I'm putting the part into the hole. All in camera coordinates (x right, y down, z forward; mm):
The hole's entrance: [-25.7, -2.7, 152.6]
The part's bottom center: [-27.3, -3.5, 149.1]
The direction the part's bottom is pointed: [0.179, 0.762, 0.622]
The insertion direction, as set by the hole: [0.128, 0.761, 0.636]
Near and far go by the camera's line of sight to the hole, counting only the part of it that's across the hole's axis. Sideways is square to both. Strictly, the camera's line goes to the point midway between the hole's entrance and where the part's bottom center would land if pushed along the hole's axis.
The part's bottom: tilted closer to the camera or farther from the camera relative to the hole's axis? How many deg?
2° closer

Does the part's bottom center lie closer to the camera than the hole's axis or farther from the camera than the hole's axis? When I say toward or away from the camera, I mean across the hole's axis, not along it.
closer

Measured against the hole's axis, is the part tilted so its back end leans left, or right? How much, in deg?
3° left

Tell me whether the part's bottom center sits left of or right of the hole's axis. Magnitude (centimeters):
0.18 cm left
